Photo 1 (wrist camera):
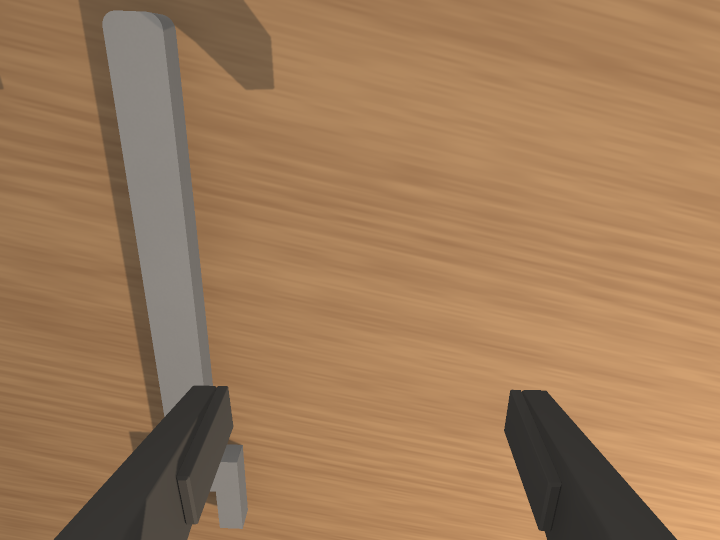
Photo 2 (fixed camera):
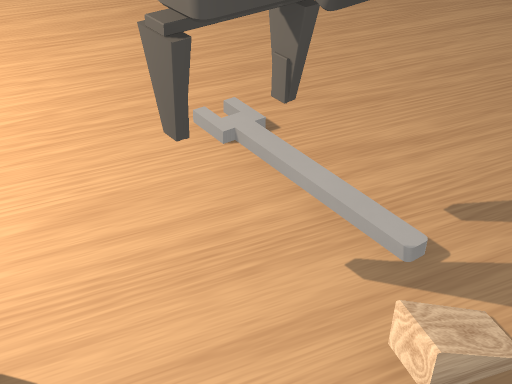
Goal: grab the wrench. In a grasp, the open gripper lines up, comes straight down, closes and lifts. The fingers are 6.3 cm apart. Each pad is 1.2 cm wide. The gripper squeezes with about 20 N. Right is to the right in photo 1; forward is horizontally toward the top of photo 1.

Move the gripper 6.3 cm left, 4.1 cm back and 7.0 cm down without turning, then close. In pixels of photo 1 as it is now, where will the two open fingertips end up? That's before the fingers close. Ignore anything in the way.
[129, 371] and [287, 373]

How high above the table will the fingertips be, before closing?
0.7 cm

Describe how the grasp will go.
It's held firmly, and lifts cleanly.

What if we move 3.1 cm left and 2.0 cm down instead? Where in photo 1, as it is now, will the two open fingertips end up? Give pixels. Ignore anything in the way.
[135, 354] and [369, 357]

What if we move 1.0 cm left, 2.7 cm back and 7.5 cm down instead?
[263, 333] and [424, 335]

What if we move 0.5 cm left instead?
[210, 405] and [484, 409]

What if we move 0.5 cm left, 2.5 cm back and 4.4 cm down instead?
[259, 379] and [449, 382]

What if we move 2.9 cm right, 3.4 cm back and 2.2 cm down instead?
[358, 450] and [571, 454]

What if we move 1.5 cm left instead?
[166, 405] and [439, 409]

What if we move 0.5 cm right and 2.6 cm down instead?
[272, 344] and [499, 346]

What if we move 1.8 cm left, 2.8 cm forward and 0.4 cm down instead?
[138, 287] and [430, 290]
